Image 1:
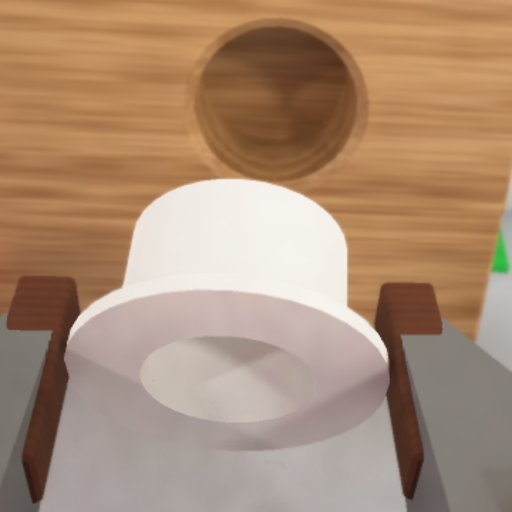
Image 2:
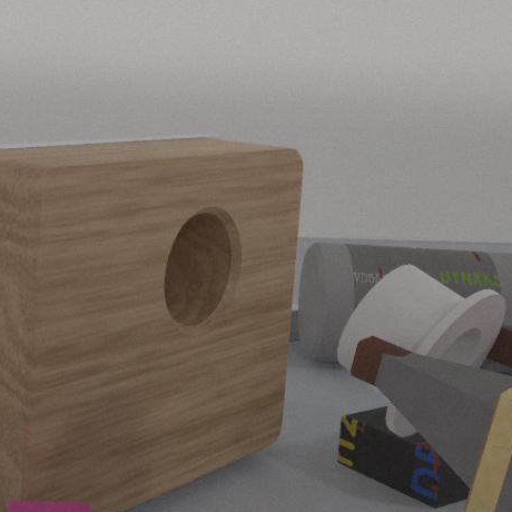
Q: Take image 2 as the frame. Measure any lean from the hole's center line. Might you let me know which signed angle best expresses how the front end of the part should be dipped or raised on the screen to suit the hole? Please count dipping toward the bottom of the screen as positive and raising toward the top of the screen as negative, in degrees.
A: +22°
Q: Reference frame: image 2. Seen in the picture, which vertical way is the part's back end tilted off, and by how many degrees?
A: Down, 22°
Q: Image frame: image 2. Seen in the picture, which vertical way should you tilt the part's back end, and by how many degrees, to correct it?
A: Up, 22°
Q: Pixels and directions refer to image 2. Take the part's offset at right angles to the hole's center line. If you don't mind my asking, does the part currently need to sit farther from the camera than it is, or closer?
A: farther
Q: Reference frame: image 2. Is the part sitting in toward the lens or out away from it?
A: in
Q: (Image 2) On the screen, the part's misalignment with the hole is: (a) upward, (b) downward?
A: (b) downward
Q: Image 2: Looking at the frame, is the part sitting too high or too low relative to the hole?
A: Too low
